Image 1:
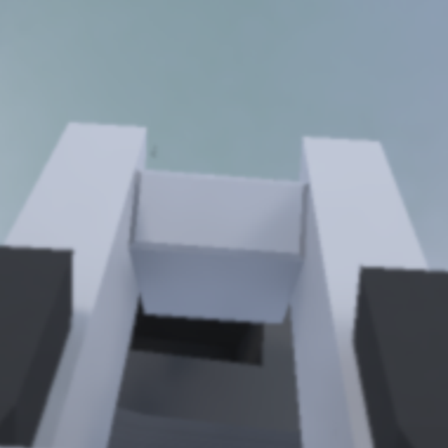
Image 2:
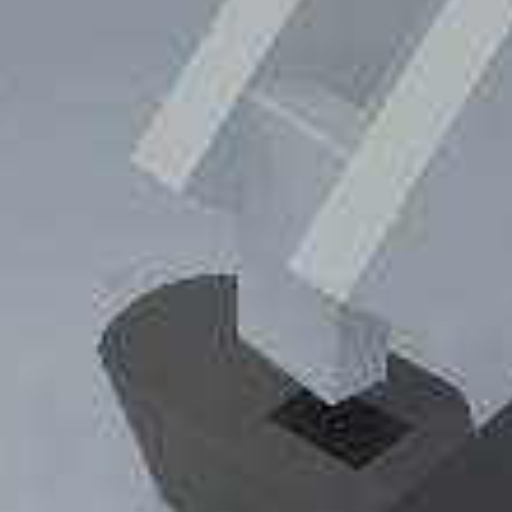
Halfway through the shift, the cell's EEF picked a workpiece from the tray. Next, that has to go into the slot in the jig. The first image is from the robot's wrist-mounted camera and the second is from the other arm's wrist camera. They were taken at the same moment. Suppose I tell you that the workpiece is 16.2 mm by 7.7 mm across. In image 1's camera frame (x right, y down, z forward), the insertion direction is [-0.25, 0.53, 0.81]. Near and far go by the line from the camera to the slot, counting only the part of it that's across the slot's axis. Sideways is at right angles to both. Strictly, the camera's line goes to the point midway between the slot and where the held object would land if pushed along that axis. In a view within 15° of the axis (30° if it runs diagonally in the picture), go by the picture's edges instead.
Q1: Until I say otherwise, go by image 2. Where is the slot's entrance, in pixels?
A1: [338, 421]
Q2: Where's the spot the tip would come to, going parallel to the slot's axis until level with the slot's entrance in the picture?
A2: [332, 426]
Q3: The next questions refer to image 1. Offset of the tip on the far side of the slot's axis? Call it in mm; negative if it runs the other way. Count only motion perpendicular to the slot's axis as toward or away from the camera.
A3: 0.8
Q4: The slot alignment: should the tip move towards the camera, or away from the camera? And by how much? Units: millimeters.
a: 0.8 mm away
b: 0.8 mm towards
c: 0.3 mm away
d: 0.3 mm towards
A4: b
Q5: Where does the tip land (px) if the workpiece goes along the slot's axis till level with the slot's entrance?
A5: [199, 320]
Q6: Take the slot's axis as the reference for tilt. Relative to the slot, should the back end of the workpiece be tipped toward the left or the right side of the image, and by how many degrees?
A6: Toward the right side, 5.0 degrees
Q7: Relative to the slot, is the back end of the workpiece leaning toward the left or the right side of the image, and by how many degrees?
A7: Toward the left side, 5.0 degrees
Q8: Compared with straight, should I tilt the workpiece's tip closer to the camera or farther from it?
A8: Closer to the camera.
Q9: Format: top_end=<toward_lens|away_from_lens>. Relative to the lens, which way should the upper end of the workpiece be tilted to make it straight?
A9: top_end=away_from_lens
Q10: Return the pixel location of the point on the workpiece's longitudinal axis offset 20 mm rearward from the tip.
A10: [218, 247]
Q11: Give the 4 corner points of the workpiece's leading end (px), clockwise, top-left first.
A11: [156, 256], [279, 266], [276, 319], [151, 309]
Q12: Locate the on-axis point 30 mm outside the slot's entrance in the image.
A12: [255, 219]
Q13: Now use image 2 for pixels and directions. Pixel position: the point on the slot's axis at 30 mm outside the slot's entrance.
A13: [270, 217]
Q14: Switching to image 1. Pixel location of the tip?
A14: [216, 287]
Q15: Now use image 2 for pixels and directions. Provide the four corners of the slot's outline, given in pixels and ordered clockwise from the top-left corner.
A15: [263, 416], [319, 375], [413, 427], [358, 471]
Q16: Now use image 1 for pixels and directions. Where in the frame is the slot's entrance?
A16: [199, 326]
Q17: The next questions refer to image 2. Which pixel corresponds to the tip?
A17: [310, 360]
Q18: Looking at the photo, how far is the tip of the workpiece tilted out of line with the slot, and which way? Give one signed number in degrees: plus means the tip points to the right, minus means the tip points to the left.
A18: -16.5°
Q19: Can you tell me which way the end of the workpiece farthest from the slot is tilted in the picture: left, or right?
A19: Right
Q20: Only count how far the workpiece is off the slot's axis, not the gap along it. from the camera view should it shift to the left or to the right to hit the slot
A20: to the right
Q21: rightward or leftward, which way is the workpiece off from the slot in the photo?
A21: leftward
